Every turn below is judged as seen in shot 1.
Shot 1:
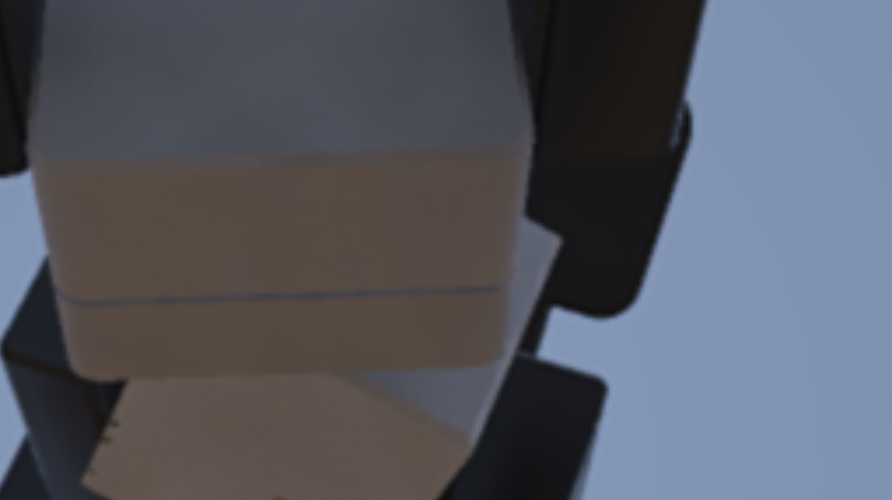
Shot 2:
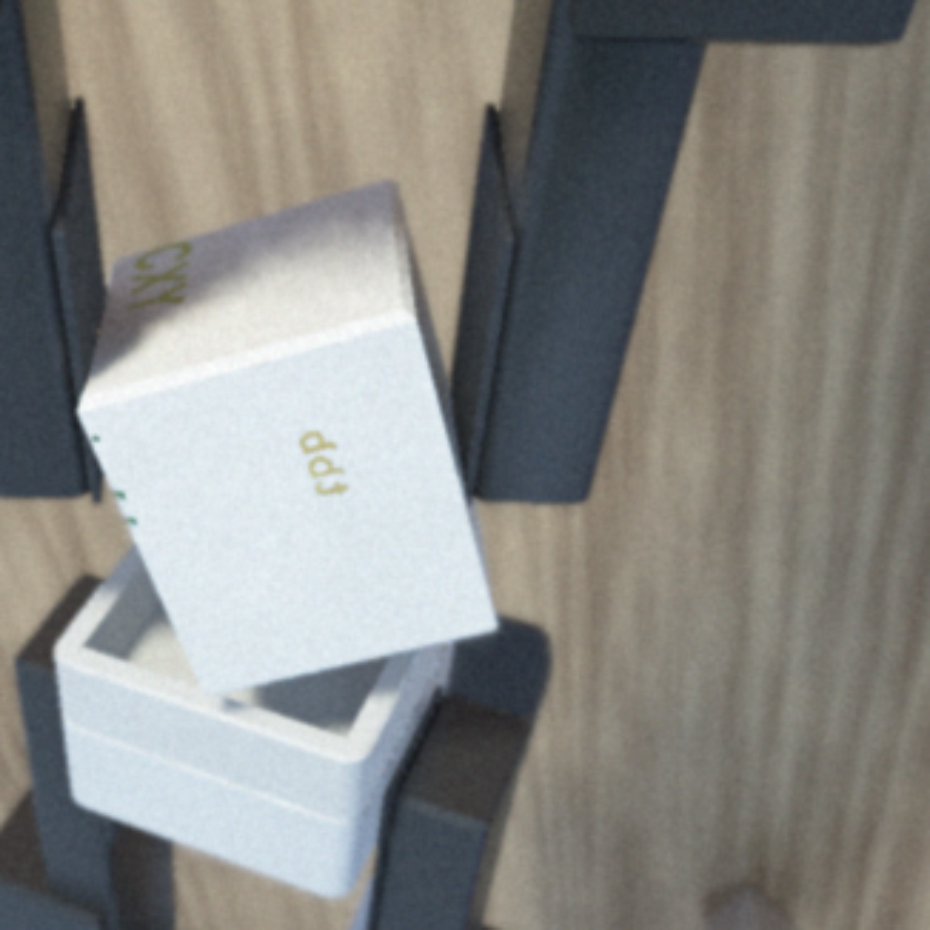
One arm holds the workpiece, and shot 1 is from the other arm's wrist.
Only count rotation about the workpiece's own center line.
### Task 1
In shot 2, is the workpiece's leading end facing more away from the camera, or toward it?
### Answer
Away
